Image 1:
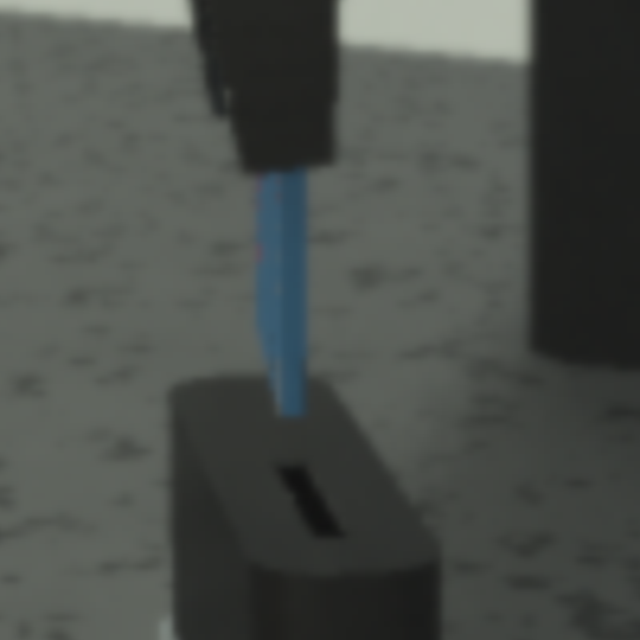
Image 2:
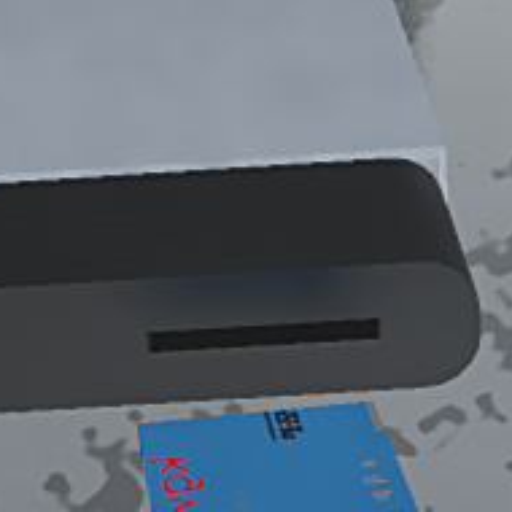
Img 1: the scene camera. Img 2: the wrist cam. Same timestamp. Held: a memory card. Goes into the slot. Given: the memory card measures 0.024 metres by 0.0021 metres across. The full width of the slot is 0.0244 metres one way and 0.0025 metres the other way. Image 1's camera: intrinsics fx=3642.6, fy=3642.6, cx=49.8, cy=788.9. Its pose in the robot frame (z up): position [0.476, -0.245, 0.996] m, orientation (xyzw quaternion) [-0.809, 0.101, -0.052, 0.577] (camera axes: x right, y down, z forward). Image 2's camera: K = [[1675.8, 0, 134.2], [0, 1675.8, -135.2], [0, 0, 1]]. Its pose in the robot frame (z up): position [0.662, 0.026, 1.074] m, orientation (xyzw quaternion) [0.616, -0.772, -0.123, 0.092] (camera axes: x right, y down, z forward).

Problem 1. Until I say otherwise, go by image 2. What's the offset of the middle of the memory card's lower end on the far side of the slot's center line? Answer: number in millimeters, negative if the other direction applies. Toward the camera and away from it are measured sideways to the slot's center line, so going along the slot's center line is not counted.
2.2

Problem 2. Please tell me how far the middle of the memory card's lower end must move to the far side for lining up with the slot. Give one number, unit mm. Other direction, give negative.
-2.2

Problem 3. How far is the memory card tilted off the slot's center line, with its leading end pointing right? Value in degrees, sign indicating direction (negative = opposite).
-7

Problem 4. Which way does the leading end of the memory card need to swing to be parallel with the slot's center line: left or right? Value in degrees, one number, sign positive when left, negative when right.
-7

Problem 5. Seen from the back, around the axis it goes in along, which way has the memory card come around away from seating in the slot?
Clockwise
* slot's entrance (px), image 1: [310, 498]
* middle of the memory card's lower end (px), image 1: [279, 366]
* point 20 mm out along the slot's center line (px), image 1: [308, 259]
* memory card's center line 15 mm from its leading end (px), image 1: [280, 190]
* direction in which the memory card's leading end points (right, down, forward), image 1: [0.02, 0.90, 0.44]
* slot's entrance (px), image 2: [263, 337]
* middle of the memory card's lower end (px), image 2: [255, 419]
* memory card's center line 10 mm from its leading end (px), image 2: [274, 483]
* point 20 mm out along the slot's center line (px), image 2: [277, 457]
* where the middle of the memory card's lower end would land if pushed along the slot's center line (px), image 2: [249, 356]
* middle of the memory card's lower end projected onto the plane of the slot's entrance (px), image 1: [281, 495]

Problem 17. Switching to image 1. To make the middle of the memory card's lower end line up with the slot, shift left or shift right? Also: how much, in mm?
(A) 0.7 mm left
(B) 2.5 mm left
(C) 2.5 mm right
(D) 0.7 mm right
C

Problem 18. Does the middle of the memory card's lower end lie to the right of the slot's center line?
no
